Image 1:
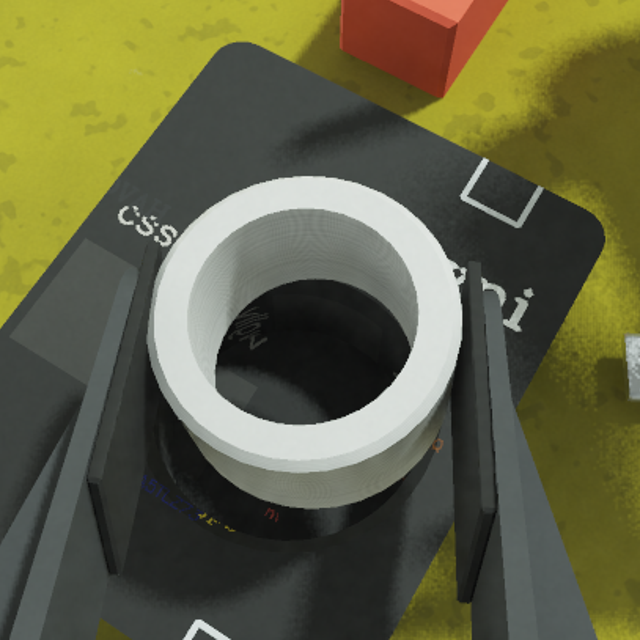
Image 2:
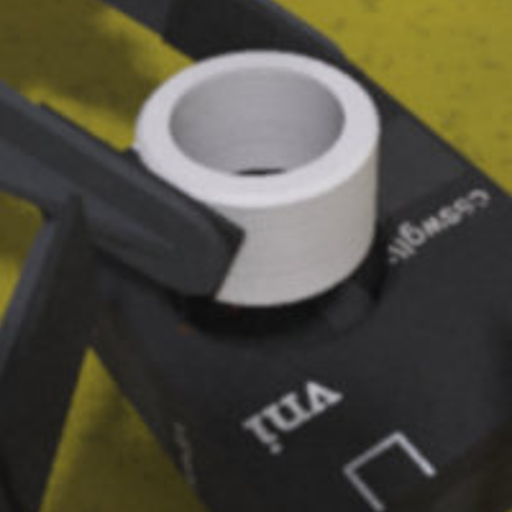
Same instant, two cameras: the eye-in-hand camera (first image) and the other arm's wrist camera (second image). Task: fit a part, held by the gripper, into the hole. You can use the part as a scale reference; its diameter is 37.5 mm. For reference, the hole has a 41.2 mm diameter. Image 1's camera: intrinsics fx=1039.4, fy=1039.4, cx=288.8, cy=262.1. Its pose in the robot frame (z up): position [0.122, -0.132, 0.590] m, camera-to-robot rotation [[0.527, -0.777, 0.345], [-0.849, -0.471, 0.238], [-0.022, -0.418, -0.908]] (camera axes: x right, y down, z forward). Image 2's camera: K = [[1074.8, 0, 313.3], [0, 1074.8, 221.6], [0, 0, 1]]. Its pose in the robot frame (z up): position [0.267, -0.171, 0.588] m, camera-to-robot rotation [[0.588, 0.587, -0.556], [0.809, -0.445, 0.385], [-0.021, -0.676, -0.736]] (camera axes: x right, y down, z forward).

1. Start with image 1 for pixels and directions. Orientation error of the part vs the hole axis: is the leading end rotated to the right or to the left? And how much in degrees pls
right, 3.6 degrees
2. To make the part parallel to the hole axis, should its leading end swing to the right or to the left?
left
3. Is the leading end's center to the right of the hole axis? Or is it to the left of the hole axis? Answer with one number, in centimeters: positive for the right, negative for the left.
0.4
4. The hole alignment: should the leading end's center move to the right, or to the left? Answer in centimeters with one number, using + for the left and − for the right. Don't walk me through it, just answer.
0.4
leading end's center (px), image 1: (313, 370)
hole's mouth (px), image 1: (288, 395)
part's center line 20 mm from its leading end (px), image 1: (303, 318)
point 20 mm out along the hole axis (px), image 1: (285, 349)
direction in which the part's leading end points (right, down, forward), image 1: [0.08, 0.41, 0.91]
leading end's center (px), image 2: (262, 221)
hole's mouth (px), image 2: (275, 251)
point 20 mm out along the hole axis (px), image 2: (269, 171)
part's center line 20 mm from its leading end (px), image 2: (257, 128)
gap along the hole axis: 1.2 cm
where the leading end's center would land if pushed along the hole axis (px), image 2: (266, 265)
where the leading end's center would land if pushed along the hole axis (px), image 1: (313, 396)
